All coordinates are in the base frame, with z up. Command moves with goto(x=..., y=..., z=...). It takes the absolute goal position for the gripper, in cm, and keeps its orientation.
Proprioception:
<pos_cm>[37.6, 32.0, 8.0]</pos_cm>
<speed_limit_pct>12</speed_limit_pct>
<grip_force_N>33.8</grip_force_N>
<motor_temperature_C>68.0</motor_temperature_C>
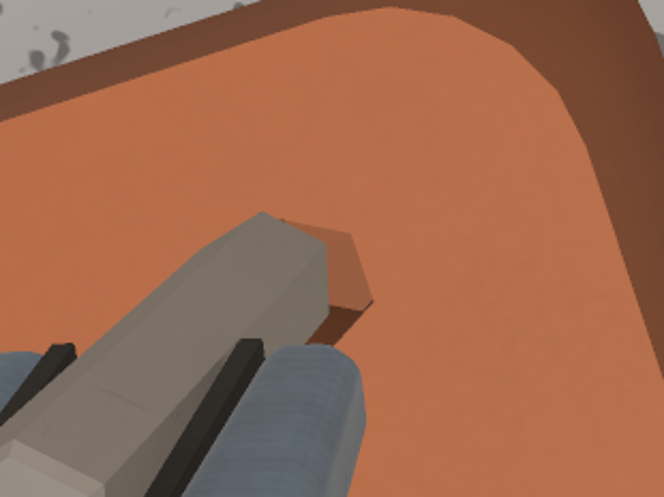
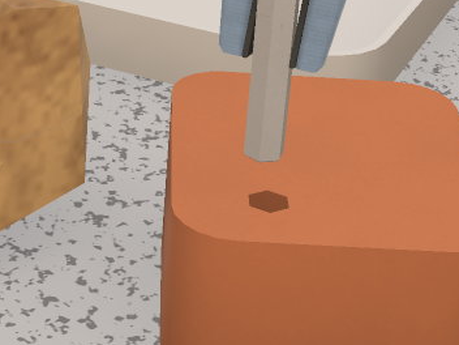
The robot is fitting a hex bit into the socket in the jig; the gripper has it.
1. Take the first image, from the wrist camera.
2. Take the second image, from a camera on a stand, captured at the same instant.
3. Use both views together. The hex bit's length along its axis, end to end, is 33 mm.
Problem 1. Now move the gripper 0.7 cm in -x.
goto(x=36.9, y=32.0, z=8.0)
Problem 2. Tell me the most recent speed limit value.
12%
